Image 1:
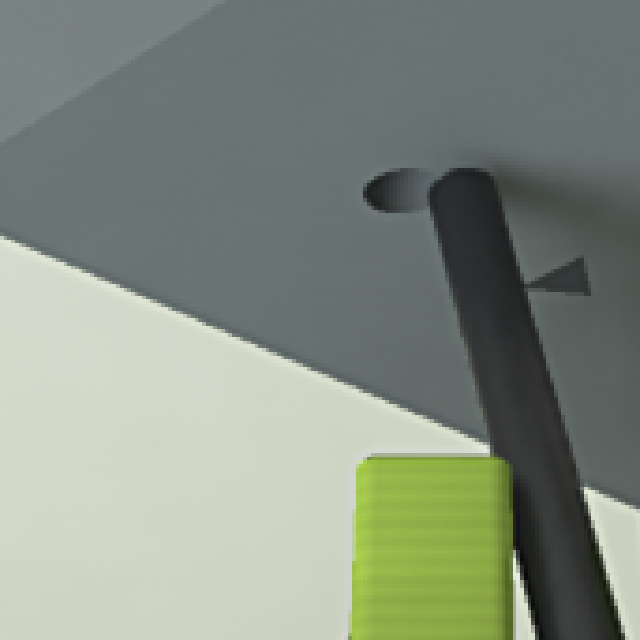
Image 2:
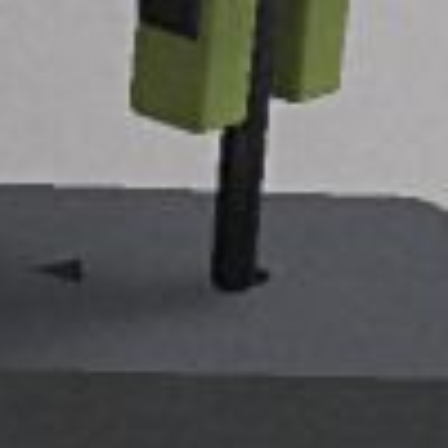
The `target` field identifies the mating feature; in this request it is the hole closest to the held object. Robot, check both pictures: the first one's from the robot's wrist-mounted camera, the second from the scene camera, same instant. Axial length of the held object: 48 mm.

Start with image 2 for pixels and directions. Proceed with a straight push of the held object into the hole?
No. Swing the held object's rear end 2 deg left and 9 deg away from the camera, pivoting on its leading end. Move the held object 1.3 mm right and 3.9 mm away from the camera. Then push it straight in.
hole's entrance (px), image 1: x=404, y=191
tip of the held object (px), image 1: x=459, y=182
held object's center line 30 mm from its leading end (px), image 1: x=565, y=580
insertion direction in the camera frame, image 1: [-0.10, -0.75, 0.65]
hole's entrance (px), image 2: x=243, y=275
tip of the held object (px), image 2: x=231, y=286
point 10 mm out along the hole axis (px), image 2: x=246, y=191
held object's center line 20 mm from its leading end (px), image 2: x=244, y=128
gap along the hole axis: 0.4 mm
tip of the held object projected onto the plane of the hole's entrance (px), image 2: x=231, y=289
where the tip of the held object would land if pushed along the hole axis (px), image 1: x=458, y=177
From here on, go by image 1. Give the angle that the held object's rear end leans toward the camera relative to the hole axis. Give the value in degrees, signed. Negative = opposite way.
7
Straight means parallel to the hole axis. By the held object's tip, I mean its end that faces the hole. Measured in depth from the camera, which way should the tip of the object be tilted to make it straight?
Toward the camera
